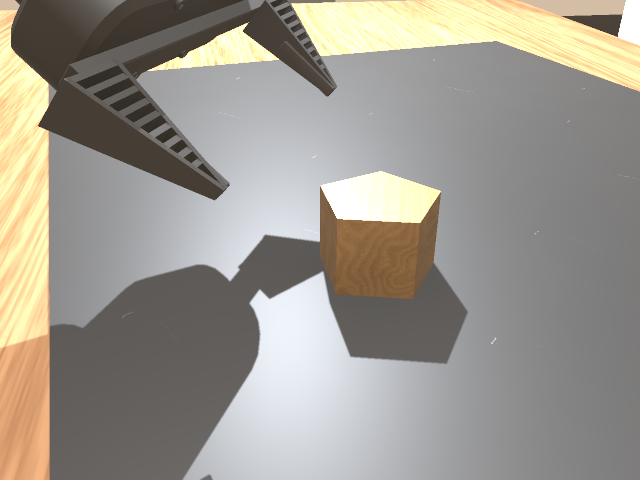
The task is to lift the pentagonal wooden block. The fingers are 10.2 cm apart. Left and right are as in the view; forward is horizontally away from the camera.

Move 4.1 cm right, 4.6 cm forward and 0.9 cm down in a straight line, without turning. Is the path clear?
Yes.
